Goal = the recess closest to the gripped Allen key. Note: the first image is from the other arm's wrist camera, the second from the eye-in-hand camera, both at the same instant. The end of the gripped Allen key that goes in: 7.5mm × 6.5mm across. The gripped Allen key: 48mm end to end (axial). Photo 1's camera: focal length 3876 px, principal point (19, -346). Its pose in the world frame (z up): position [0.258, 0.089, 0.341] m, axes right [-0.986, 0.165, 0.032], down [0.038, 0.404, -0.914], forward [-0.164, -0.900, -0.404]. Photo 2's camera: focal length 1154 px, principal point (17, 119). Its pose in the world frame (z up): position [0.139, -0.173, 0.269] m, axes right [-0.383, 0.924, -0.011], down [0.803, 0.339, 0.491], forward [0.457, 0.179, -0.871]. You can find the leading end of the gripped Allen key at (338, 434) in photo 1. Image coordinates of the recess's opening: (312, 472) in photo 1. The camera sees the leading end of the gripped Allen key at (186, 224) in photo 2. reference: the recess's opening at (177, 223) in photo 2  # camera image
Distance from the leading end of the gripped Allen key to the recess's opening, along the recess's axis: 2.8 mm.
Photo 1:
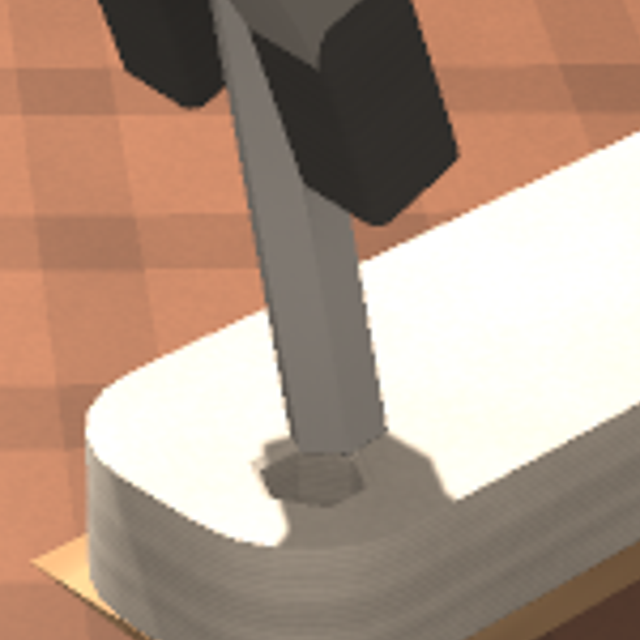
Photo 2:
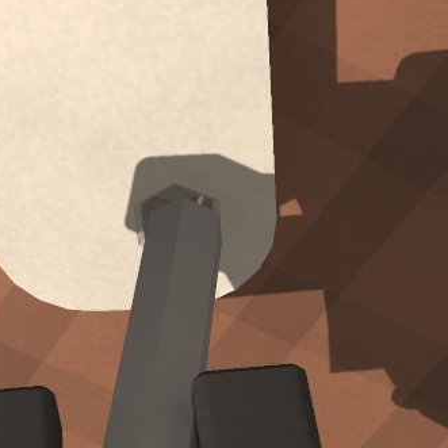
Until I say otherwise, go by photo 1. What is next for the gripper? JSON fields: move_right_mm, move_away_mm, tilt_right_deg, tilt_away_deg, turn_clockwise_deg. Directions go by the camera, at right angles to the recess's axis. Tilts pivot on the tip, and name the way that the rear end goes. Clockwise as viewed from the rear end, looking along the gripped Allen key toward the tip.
{"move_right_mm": -1.9, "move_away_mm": -0.6, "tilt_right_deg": 9, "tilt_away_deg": -2, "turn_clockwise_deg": -1}
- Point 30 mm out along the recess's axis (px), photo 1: (313, 97)
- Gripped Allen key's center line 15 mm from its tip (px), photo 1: (305, 247)
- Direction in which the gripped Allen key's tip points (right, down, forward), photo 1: [0.18, 0.94, 0.29]
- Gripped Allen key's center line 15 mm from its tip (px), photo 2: (168, 338)
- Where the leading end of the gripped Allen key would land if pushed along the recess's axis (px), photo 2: (186, 208)
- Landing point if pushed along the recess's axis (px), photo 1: (338, 468)
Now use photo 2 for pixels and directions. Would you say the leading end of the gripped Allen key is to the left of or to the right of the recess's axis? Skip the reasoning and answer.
Right
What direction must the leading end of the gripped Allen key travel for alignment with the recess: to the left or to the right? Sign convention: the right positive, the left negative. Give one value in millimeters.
-1
